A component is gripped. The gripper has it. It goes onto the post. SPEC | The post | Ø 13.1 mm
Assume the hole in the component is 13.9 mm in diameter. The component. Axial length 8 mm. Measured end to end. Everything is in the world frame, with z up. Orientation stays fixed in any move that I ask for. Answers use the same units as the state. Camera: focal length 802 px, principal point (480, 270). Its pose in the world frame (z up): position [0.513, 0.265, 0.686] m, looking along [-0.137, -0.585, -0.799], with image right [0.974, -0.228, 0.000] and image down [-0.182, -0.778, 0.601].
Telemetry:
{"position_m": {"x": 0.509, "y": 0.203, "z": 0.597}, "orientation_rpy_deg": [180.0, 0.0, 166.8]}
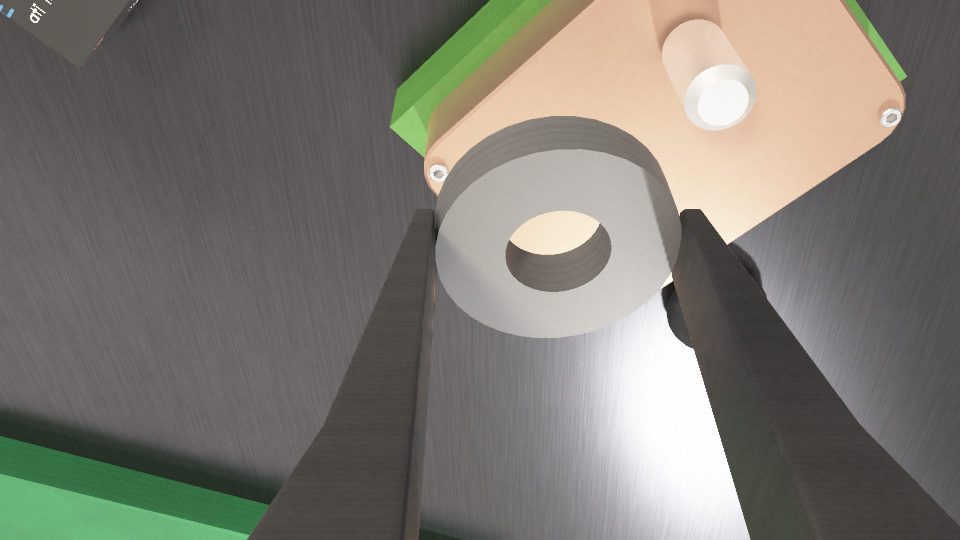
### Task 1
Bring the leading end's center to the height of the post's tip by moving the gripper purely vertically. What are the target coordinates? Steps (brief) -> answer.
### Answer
Now at {"x": 0.509, "y": 0.203, "z": 0.597}
Move by {"x": 0.000, "y": 0.000, "z": -0.042}
x: 0.509 + 0.000 = 0.509
y: 0.203 + 0.000 = 0.203
z: 0.597 - 0.042 = 0.555
Answer: {"x": 0.509, "y": 0.203, "z": 0.555}

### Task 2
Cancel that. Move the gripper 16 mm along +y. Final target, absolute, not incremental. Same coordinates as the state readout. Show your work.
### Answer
Now at {"x": 0.509, "y": 0.203, "z": 0.597}
Move by {"x": 0.000, "y": 0.016, "z": 0.000}
x: 0.509 + 0.000 = 0.509
y: 0.203 + 0.016 = 0.219
z: 0.597 + 0.000 = 0.597
Answer: {"x": 0.509, "y": 0.219, "z": 0.597}

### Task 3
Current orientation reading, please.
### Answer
[180.0, 0.0, 166.8]
